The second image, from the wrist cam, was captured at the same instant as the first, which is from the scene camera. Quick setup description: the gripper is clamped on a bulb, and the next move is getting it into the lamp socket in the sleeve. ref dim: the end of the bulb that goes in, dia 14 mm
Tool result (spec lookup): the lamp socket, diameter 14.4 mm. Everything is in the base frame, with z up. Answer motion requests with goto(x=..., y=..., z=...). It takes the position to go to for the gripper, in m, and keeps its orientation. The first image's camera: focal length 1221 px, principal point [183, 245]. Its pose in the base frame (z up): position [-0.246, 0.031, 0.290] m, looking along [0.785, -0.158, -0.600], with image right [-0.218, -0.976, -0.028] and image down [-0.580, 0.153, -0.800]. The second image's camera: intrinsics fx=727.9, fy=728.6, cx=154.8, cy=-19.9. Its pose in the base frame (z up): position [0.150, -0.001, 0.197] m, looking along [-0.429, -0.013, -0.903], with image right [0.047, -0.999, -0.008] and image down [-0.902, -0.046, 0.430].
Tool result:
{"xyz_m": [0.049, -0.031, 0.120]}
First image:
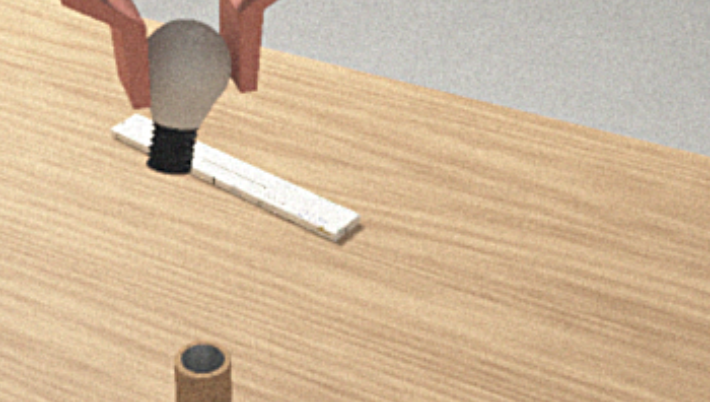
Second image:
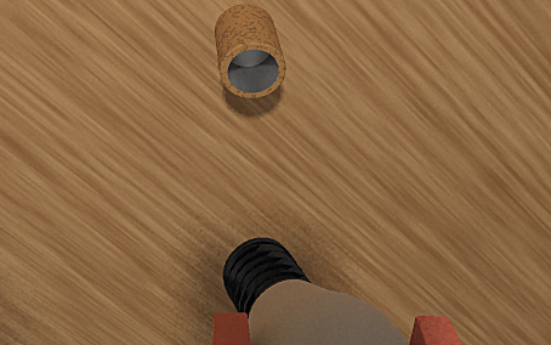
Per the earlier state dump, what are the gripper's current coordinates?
[0.049, -0.031, 0.120]
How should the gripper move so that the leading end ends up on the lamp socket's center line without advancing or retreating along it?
goto(x=0.046, y=-0.039, z=0.120)
